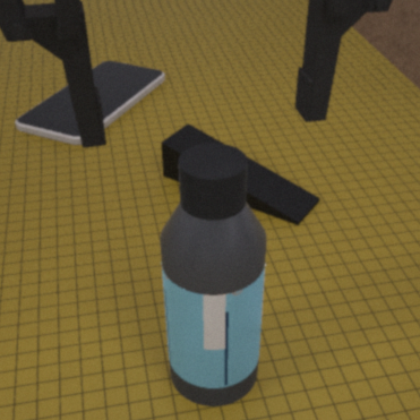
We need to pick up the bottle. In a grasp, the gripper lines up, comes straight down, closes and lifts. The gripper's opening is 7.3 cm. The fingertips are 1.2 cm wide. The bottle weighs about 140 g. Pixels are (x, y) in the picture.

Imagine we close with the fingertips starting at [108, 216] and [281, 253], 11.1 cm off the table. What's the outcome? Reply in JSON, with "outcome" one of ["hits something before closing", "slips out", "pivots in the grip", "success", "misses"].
{"outcome": "misses"}
